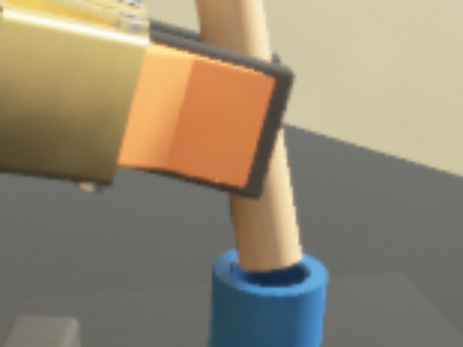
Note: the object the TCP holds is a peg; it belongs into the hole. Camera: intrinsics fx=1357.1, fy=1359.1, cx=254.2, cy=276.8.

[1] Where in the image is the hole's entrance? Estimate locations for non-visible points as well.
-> [270, 270]
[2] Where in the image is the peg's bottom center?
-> [270, 261]
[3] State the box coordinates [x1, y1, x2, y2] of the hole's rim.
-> [233, 254, 307, 286]
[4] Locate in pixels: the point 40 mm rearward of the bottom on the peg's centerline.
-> [233, 35]
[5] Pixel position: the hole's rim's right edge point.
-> [307, 273]
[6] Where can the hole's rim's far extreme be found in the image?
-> [271, 255]
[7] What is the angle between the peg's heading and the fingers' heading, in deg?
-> 65.5°
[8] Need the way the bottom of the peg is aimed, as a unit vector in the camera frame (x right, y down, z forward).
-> [0.16, 0.95, 0.28]
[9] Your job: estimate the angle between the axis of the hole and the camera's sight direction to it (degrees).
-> 65.3°
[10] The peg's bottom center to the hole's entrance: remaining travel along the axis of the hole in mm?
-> 1.7 mm
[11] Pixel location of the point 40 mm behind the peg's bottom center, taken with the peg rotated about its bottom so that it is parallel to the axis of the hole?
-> [288, 40]
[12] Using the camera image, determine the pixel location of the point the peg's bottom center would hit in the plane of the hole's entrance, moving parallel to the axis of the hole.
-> [269, 269]
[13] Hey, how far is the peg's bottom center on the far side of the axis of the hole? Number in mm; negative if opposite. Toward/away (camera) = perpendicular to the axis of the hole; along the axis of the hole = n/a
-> 0.1
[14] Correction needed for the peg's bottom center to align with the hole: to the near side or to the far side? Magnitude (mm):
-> near side, 0.1 mm
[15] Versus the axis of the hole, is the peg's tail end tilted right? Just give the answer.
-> no
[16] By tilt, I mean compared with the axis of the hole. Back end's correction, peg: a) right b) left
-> a
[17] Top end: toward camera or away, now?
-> away
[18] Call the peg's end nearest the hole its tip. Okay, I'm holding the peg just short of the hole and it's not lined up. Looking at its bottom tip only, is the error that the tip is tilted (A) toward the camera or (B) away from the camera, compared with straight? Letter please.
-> A
